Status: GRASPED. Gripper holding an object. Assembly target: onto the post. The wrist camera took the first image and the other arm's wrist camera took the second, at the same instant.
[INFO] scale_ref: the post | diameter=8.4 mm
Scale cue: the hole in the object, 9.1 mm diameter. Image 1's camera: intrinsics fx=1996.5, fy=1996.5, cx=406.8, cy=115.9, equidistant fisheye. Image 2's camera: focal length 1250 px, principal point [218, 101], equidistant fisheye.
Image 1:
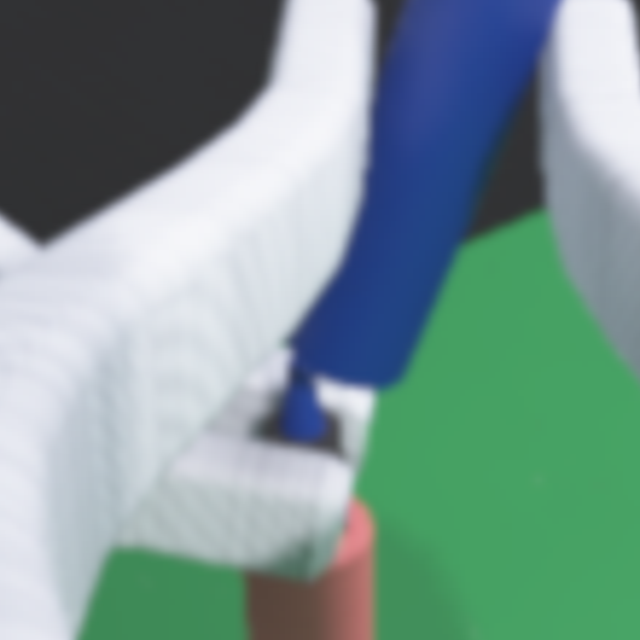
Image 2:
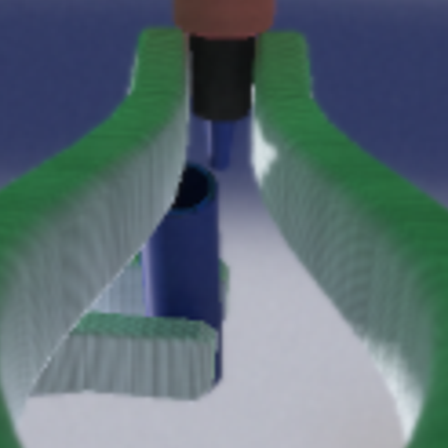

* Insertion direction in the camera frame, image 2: [0.02, -0.93, -0.36]
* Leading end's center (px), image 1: [344, 351]
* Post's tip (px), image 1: [300, 358]
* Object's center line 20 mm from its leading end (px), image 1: [420, 161]
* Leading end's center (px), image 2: [176, 186]
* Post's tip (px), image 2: [219, 166]
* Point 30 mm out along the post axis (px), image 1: [292, 62]
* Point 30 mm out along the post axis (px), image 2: [214, 360]
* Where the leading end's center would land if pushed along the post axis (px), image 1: [345, 401]

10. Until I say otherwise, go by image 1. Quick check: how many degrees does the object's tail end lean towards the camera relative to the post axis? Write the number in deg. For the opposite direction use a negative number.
1

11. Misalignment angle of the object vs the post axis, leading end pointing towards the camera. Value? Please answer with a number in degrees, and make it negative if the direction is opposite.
-1

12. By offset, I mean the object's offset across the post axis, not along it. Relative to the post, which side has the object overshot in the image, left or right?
Right

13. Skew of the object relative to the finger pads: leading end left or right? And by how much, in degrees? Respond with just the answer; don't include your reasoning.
18° left

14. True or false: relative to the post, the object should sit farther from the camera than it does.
True
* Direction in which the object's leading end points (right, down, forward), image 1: [-0.33, 0.83, 0.46]
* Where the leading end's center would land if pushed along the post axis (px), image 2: [176, 150]
